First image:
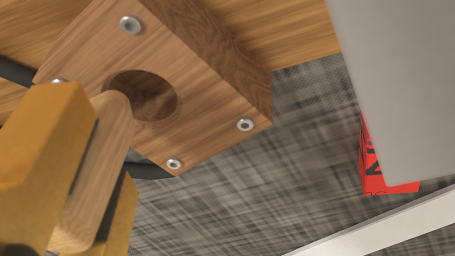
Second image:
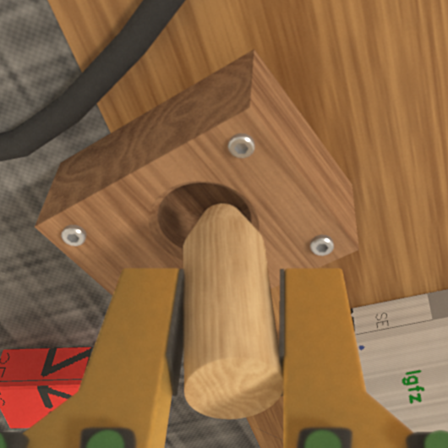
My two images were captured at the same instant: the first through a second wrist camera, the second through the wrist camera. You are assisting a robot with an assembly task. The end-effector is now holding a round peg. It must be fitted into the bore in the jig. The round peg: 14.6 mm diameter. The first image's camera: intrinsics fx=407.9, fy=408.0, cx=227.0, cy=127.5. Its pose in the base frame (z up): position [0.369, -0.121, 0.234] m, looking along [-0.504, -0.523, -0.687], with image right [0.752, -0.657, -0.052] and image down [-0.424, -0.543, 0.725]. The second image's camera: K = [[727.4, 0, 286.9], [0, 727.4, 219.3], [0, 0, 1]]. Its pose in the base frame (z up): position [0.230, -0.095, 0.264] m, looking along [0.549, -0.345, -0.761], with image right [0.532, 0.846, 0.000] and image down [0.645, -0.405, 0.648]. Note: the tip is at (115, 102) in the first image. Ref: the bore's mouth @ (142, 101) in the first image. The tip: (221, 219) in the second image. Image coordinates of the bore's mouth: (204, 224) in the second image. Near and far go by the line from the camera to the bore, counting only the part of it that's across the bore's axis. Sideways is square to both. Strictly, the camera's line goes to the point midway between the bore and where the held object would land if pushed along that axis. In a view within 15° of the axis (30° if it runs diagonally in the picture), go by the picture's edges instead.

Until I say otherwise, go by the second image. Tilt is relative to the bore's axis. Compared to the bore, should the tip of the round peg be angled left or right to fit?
Right.

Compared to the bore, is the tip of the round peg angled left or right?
Left.

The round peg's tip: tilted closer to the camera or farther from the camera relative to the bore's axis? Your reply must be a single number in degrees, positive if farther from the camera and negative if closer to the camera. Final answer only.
1

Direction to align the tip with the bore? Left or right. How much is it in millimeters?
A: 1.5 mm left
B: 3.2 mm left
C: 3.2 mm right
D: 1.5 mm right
B

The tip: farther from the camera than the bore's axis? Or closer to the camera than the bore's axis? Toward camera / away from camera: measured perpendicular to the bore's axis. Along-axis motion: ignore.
Closer
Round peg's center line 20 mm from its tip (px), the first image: (89, 156)
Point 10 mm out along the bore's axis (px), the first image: (134, 128)
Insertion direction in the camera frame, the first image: [0.05, -0.72, 0.69]
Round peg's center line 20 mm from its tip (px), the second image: (227, 295)
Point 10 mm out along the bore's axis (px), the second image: (199, 260)
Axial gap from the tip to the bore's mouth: 4.1 mm
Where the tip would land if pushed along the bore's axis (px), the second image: (223, 205)
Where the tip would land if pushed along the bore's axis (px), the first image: (119, 91)

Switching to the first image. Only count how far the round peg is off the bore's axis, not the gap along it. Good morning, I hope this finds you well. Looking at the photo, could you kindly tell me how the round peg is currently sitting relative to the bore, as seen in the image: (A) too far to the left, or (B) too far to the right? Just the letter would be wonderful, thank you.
A

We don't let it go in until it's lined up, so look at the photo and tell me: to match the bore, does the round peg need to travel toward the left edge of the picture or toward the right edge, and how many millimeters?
Toward the right edge, 6.3 mm

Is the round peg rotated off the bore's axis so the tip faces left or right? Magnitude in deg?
4° right

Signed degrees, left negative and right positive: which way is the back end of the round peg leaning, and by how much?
-4°
